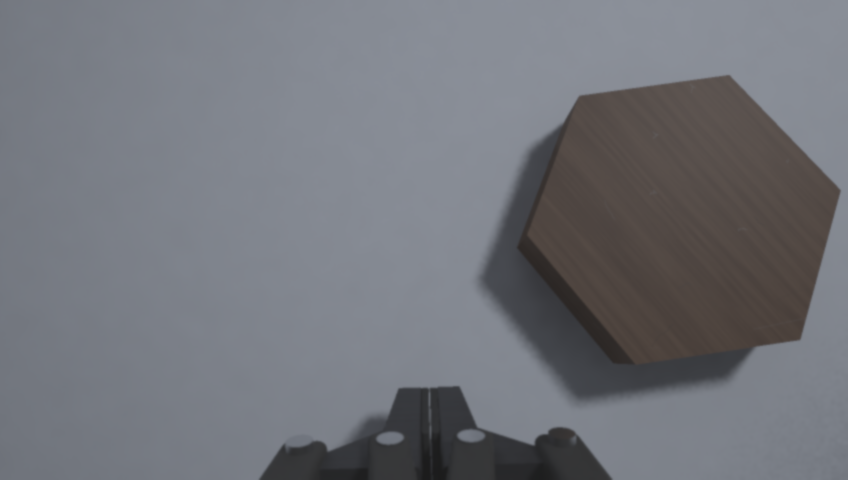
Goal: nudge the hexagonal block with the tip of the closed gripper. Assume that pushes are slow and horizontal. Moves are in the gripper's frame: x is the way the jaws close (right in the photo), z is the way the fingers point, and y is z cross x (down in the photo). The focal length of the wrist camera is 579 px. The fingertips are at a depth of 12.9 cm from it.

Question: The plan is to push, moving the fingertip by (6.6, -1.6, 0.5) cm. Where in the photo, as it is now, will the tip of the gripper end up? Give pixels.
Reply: (715, 339)

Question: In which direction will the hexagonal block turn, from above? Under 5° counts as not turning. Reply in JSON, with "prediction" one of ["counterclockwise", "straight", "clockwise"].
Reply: {"prediction": "counterclockwise"}
